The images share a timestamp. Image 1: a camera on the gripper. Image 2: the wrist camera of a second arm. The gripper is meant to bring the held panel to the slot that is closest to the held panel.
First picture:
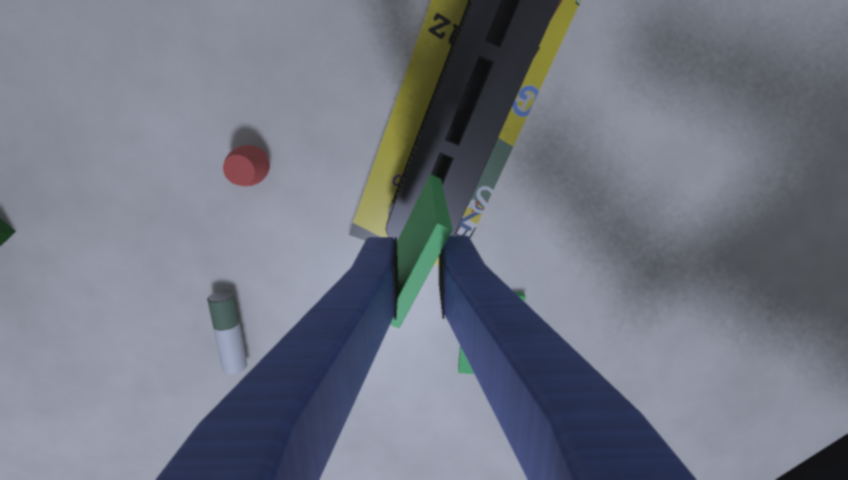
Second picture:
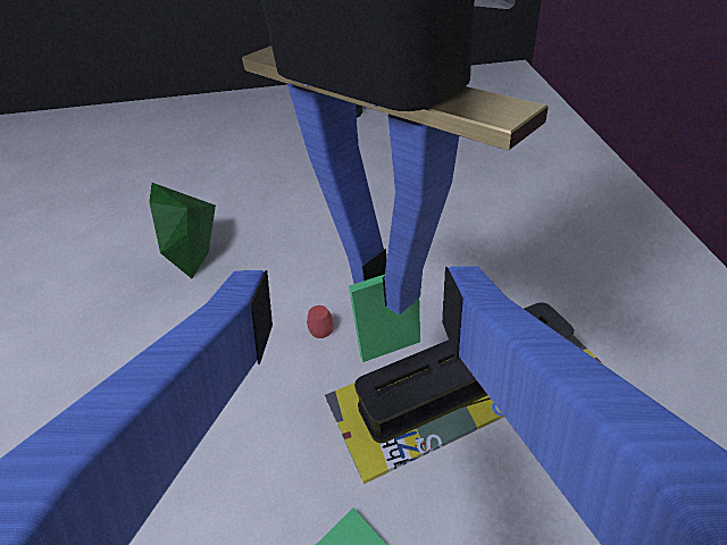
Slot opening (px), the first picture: (431, 192)
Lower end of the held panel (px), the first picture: (416, 214)
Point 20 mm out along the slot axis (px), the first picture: (433, 204)
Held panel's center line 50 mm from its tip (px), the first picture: (417, 267)
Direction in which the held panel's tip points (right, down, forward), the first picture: [-0.02, -0.38, 0.92]
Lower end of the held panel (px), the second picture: (390, 349)
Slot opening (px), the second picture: (404, 379)
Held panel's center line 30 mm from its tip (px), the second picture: (387, 314)
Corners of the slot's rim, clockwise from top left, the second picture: (374, 387), (428, 364), (433, 371), (378, 394)
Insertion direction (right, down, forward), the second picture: [0.08, 0.74, 0.67]
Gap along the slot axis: 25.4 mm
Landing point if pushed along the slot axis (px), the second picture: (392, 375)
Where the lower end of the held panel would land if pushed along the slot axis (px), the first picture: (415, 198)
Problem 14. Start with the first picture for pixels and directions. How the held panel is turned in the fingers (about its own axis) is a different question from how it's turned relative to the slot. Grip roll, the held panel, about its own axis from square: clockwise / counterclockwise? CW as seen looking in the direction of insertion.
Clockwise
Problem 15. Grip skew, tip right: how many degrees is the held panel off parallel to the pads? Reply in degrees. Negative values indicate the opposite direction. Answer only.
0
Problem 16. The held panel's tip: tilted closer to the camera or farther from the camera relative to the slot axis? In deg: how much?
Closer, 1 deg
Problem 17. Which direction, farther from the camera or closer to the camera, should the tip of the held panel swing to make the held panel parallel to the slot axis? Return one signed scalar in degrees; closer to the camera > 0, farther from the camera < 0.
-1
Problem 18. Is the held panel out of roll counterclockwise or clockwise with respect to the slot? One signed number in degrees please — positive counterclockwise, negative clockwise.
-4
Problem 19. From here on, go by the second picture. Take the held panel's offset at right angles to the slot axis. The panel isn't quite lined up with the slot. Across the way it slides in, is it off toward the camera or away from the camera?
away
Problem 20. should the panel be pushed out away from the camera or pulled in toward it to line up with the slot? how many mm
pulled in toward the camera, 3.2 mm
